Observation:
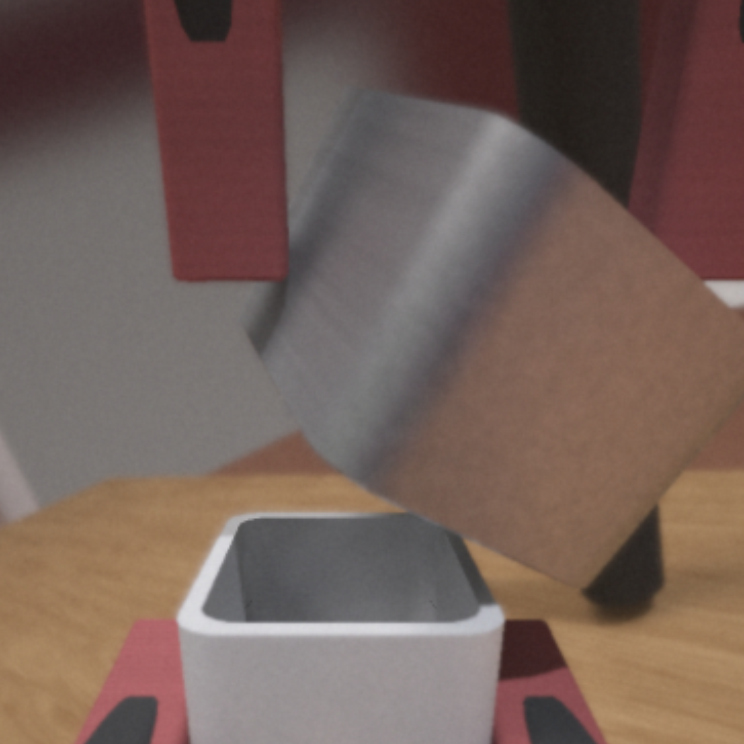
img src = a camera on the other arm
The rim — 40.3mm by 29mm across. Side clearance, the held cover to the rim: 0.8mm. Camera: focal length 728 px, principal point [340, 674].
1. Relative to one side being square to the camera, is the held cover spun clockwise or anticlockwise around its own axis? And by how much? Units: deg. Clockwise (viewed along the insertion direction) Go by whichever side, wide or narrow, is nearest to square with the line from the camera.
Anticlockwise, 29 deg
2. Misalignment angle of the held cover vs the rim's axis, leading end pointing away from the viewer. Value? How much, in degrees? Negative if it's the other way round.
4
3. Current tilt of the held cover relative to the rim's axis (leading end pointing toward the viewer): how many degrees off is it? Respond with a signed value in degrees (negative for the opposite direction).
-4
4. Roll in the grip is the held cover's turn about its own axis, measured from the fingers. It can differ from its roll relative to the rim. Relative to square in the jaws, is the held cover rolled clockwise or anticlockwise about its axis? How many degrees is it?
Anticlockwise, 18 deg
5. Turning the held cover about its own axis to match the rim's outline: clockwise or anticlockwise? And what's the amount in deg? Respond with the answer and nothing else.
Clockwise, 19 deg
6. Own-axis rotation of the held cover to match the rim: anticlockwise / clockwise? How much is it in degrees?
Clockwise, 19 deg
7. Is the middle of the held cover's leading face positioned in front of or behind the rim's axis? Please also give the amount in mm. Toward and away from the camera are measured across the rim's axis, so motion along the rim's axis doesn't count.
Behind, 4.3 mm
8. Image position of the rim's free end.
[340, 559]
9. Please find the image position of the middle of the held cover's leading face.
[399, 442]
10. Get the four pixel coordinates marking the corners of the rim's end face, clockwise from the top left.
[231, 512], [449, 512], [513, 634], [167, 634]
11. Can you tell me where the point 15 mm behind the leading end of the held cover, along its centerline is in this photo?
[483, 306]
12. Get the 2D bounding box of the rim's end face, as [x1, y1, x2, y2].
[167, 512, 513, 634]
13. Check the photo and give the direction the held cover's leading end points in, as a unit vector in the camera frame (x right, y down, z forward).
[-0.50, 0.73, 0.46]
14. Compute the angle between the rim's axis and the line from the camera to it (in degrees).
72 deg
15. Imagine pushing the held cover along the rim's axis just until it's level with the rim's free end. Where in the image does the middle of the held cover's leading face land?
[396, 548]
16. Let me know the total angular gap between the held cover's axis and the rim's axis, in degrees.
31 deg
